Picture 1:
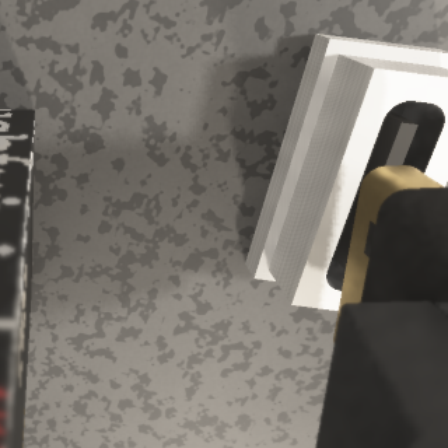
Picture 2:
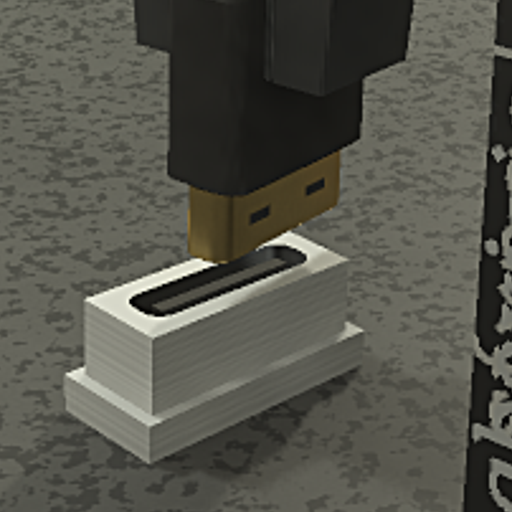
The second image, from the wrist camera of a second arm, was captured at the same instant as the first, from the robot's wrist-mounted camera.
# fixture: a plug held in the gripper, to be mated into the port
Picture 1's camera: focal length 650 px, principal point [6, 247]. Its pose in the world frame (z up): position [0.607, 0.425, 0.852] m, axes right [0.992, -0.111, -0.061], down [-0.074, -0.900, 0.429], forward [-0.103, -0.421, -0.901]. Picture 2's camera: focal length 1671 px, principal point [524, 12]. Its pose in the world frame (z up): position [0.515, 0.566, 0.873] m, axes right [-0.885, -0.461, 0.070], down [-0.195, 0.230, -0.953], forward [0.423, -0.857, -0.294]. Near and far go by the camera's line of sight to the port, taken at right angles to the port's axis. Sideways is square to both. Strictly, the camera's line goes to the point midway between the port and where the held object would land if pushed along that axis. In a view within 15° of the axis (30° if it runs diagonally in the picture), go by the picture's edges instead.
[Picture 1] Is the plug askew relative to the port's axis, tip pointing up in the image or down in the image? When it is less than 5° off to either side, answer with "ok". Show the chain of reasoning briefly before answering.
Tip at [374, 264]
10 mm back along its center line: [409, 299]
If it were straight, that would be at [409, 299]
The difference has a component of 0.0 px down in the image
At about 8.44 px/mm, that's 0.0 / 8.44 = 0.0 mm
Its rear end leans asin(0.0 / 10) = 0° that way
Answer: ok
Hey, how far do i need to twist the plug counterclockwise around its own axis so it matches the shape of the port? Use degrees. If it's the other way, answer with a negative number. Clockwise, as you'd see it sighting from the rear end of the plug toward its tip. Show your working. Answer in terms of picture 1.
Across its tip, its midline runs from [345, 265] to [402, 263]
Matched to the port, that would run from [346, 260] to [401, 267]
So it's rolled about 10° counterclockwise
Answer: -10
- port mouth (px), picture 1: [382, 203]
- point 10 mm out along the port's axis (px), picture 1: [416, 231]
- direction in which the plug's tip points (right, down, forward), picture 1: [0.06, -0.43, 0.90]
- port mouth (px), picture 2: [221, 278]
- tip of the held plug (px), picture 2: [266, 226]
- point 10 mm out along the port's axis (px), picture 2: [222, 216]
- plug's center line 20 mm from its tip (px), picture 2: [269, 100]
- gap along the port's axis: 7.0 mm
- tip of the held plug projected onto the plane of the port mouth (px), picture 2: [265, 269]
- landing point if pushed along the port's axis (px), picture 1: [353, 243]
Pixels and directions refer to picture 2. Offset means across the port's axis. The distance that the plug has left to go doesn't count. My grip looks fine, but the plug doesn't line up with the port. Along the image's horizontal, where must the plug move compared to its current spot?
To the left of it.
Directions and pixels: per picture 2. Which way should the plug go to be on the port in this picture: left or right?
left
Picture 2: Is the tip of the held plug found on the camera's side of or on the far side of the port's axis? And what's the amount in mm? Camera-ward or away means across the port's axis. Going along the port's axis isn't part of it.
far side, 3.1 mm
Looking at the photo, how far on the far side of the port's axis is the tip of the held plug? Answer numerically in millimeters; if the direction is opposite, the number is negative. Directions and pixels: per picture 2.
3.1
